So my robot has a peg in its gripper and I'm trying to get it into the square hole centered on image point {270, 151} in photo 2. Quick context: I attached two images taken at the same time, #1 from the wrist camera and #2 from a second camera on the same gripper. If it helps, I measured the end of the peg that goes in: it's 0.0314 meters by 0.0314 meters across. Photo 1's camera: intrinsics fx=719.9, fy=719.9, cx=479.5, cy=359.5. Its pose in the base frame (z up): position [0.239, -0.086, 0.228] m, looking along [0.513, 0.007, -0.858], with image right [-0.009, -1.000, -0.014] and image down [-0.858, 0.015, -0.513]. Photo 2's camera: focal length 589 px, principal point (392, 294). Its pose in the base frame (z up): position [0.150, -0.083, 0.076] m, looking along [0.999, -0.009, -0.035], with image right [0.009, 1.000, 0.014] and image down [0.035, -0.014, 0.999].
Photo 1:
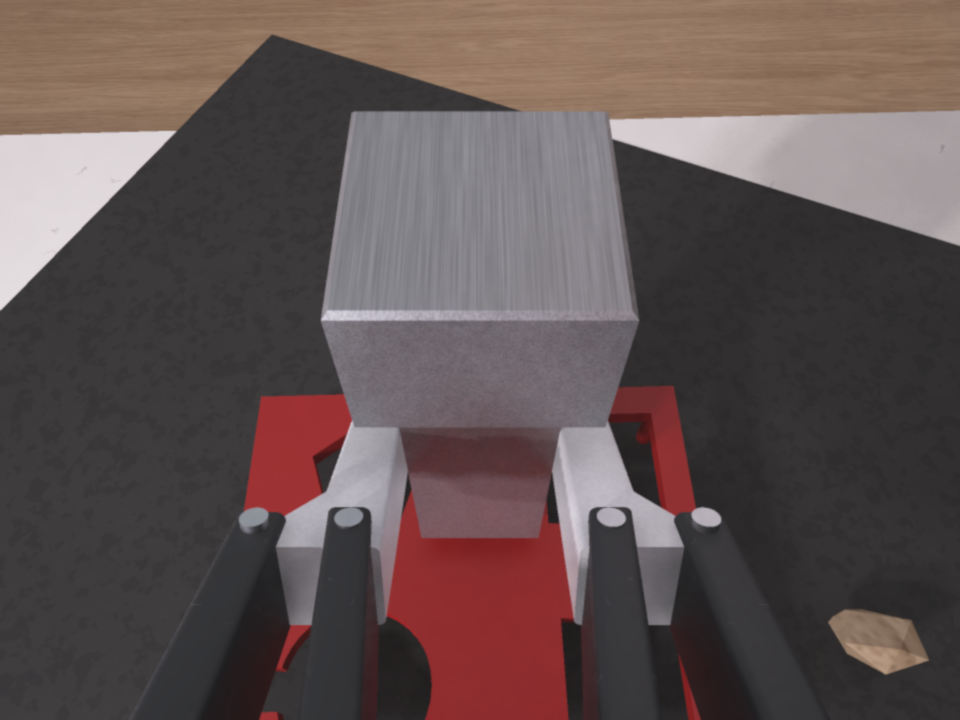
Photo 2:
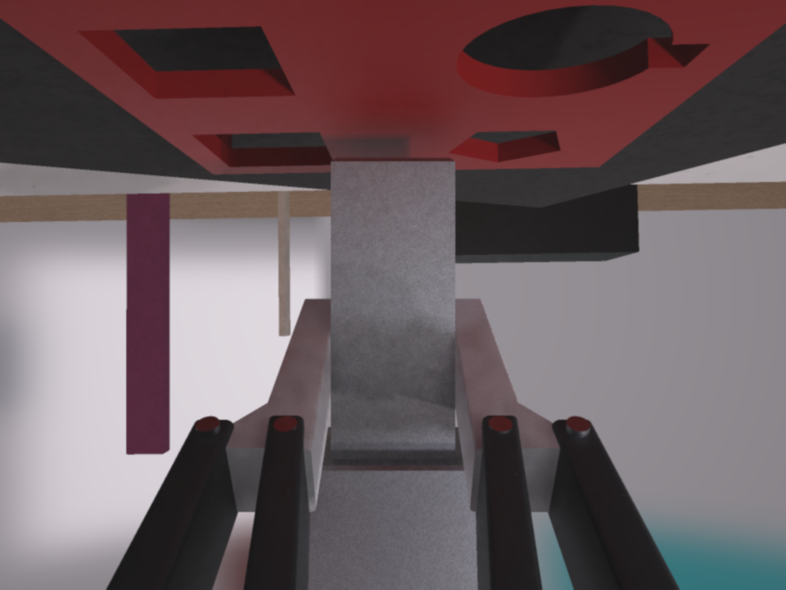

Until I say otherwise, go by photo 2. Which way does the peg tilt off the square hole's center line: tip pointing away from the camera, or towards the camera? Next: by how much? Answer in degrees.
Towards, 2°
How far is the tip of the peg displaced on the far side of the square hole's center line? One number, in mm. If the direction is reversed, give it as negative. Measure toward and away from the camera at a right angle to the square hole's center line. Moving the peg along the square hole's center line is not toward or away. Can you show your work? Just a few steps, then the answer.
Photo 2: tip at (392, 169), square hole at (270, 151)
Photo 1: tip at (480, 485), square hole at (601, 465)
Let g be the gap along the axis, d the offset away from photo 2's camera, and s the offset to the right in photo 2
s ≈ 35.1 mm
In photo 2 it looks 3.6 mm out along the axis: 0.96 g + 0.27 d - 0.03 s = 3.6
In photo 1 it looks -16.7 mm out along the axis: 0.41 g + 0.88 d - 0.25 s = -16.7
Solving: g = 8.5 mm, d = -13.0 mm
Answer: -13.0
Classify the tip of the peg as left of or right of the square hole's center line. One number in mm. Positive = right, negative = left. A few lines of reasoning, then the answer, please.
Tip at (392, 169), square hole at (270, 151)
Gap along the axis ≈ 8.3 mm
Pushed straight in, it lands at (392, 140)
Its miss has a component of 122.5 px right
Scale that way ≈ 3.49 px/mm
Offset = 122.5 / 3.49 = 35.1 mm
Answer: 35.1
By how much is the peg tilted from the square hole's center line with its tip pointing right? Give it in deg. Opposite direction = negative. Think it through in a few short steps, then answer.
Tip at (392, 169)
50 mm back along its center line: (392, 348)
If it were straight, that would be at (395, 349)
The difference has a component of 1.8 px left
At about 3.57 px/mm, that's 1.8 / 3.57 = 0.5 mm
Its back end leans asin(0.5 / 50) = 1° that way, so its tip points right
Answer: 1
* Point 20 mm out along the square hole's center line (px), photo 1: (611, 437)
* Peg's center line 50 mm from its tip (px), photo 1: (480, 396)
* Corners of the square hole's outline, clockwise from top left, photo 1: (540, 415), (651, 412), (668, 520), (548, 523)
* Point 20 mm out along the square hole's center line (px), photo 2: (270, 218)
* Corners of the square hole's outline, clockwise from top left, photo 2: (191, 134), (319, 132), (335, 165), (229, 167)
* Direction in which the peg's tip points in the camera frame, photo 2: [0.00, -1.00, 0.00]
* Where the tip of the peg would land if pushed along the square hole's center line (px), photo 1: (480, 495)
